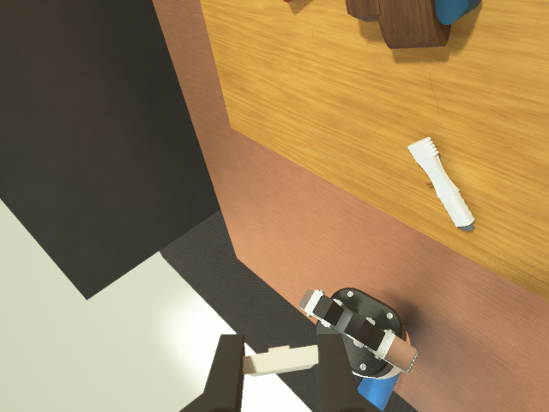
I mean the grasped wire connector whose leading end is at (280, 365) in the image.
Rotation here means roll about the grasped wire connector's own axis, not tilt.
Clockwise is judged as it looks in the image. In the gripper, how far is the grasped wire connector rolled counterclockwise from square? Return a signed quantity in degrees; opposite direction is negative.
+8
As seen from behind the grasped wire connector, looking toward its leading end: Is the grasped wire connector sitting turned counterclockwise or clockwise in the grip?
Counterclockwise
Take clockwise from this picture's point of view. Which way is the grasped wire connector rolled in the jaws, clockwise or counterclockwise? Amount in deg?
Counterclockwise, 8 deg
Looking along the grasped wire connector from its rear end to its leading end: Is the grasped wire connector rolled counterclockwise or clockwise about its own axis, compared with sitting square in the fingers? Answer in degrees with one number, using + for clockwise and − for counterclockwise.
-8
